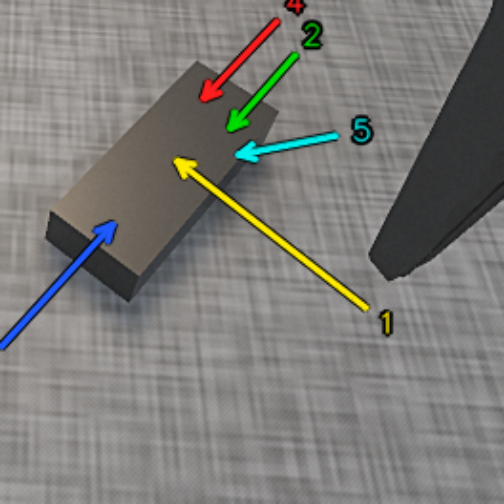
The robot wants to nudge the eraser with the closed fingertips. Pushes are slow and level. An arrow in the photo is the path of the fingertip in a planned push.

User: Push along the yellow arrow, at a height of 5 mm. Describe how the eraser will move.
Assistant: It slides, and turns counterclockwise by about 15° (seen from above).
